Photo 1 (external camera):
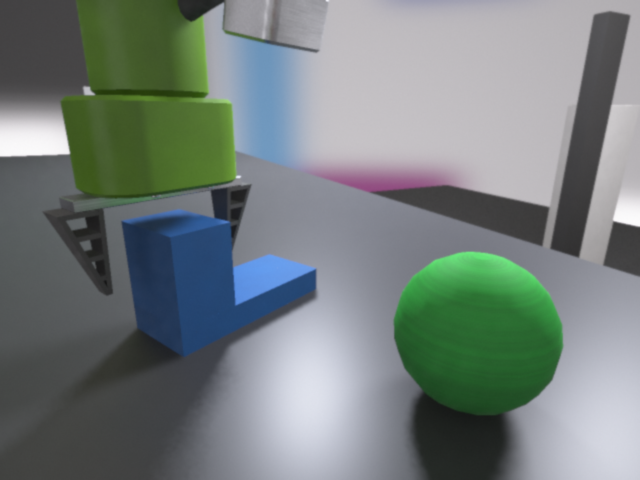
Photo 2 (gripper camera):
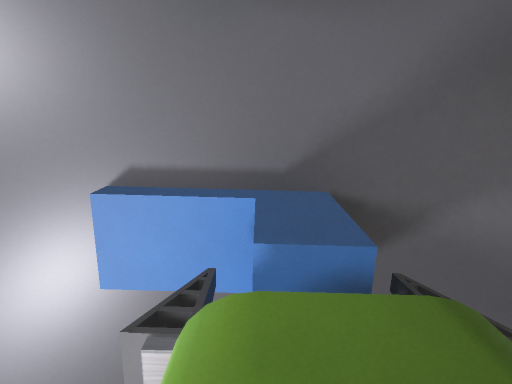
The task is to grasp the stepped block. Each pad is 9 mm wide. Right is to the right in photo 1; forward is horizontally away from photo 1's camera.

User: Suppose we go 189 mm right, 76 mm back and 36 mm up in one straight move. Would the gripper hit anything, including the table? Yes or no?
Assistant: No
